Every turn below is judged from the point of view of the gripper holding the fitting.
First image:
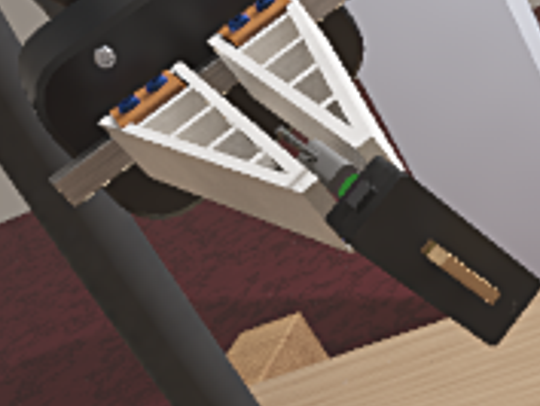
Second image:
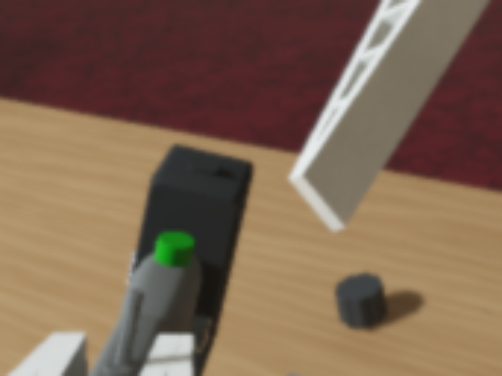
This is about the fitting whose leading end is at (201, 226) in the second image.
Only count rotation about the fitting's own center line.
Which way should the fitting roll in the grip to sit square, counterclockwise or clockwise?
counterclockwise
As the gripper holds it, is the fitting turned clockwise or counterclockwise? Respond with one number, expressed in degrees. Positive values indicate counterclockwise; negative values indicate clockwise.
-13
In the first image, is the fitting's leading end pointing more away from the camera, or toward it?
toward
